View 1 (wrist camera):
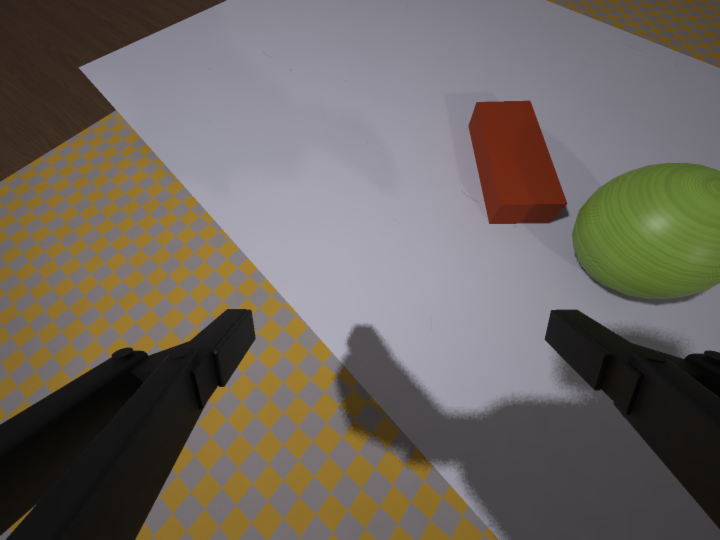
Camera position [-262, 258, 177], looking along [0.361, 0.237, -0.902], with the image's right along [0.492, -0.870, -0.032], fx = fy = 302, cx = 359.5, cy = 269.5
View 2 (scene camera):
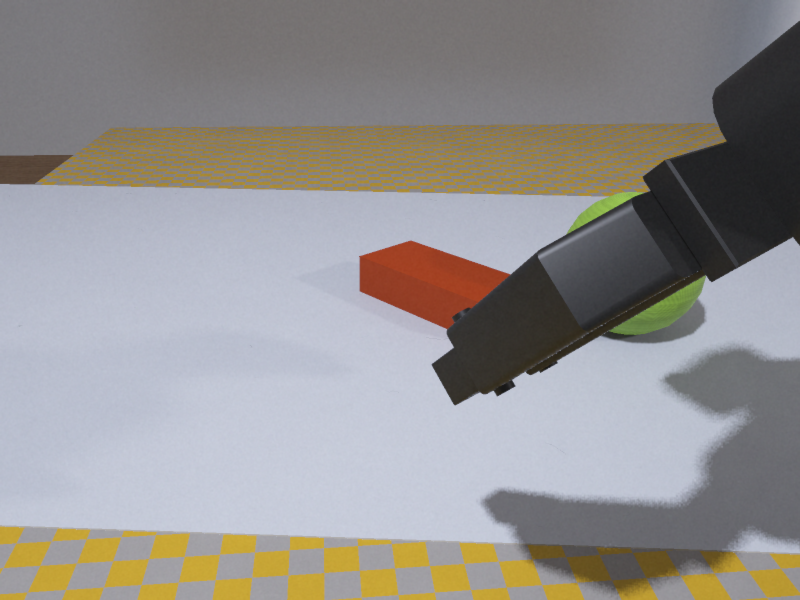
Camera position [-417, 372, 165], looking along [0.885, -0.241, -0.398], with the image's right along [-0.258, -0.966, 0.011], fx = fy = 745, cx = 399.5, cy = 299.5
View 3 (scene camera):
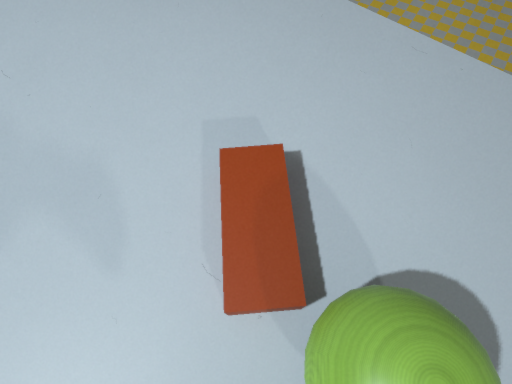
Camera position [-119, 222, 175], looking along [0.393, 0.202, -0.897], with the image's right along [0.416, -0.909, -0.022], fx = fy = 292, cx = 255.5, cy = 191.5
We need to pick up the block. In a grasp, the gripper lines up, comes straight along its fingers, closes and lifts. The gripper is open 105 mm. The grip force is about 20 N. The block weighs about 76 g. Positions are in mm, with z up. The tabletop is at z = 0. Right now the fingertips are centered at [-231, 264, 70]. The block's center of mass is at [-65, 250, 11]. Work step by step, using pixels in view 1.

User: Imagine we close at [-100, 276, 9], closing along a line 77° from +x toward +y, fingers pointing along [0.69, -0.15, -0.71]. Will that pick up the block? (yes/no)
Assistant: Open fingertips: [400, 146] and [525, 221]
Their height above the table: 9 mm
Way in: clear.
The fingers overlap it by 15 mm from their tips.
They only catch its edge, so the first finger pushes it aside.
Answer: no
